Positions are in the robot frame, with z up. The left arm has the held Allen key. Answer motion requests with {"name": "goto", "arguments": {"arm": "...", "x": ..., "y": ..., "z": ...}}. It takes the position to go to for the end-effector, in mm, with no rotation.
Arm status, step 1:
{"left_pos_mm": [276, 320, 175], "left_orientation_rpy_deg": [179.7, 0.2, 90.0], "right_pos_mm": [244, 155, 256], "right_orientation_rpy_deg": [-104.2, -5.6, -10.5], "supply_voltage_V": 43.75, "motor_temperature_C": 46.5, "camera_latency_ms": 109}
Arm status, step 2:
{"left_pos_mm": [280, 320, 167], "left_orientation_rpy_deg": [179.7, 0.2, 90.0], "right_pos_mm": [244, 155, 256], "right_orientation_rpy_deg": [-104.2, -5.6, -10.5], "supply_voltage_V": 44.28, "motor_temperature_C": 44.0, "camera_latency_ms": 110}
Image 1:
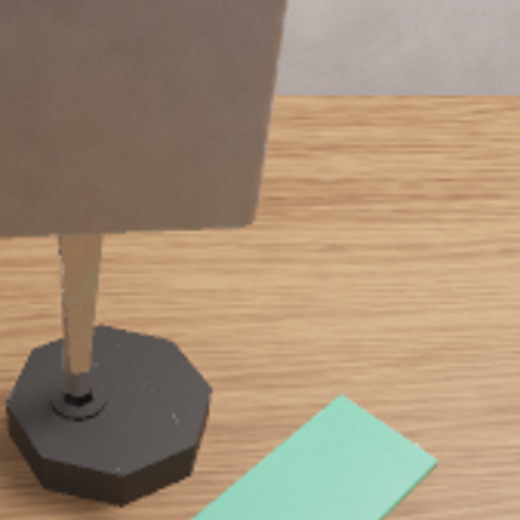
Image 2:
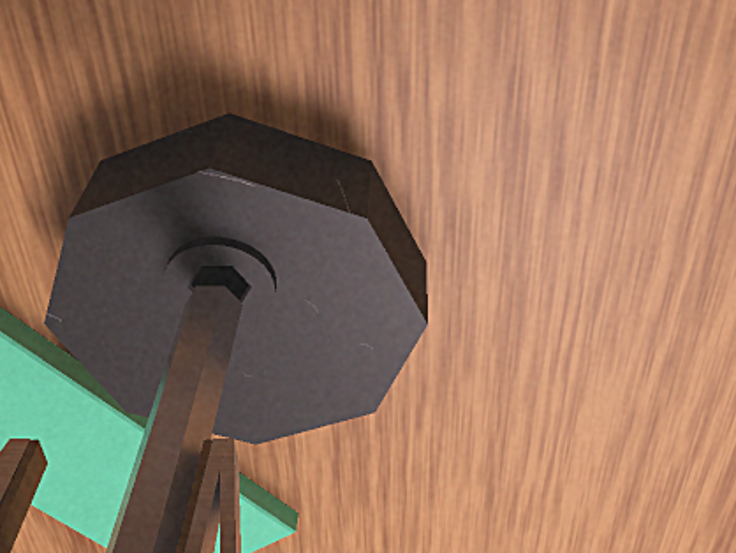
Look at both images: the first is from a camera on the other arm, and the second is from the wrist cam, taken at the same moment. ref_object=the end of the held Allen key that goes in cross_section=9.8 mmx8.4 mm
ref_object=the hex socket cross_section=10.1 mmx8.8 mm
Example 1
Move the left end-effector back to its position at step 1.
{"name": "goto", "arguments": {"arm": "left", "x": 276, "y": 320, "z": 175}}

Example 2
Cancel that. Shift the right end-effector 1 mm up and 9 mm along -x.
{"name": "goto", "arguments": {"arm": "right", "x": 235, "y": 155, "z": 257}}
